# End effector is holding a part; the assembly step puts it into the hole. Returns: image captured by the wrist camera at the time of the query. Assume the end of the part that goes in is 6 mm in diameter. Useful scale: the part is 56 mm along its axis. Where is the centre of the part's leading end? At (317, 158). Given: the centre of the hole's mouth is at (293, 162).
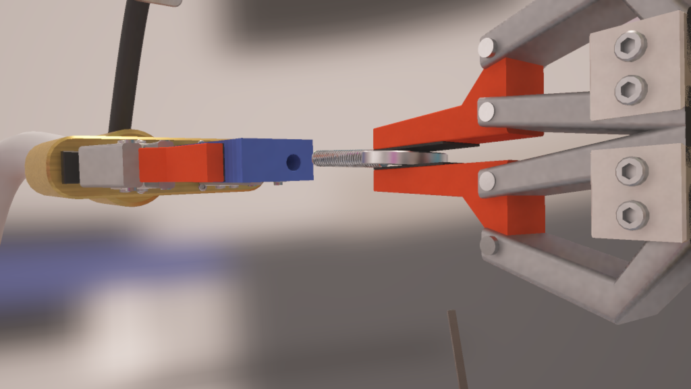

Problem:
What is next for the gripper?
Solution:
Move the part 1 mm toward the bottom of the picture and 1 mm further from the camera. Then guide it straight in.
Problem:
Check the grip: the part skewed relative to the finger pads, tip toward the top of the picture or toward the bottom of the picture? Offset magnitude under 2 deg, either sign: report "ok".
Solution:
up
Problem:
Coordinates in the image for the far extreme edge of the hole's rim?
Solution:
(300, 162)
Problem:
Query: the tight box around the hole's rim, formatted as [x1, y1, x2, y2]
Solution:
[286, 154, 300, 170]
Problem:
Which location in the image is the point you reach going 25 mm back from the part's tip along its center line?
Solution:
(364, 158)
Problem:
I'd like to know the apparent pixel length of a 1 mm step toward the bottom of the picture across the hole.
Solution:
2.6
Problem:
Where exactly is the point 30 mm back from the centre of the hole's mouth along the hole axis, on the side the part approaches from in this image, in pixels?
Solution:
(342, 160)
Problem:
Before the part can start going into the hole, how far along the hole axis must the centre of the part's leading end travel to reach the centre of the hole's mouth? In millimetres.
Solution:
17 mm
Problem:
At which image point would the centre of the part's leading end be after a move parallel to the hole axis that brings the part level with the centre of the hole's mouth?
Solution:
(292, 159)
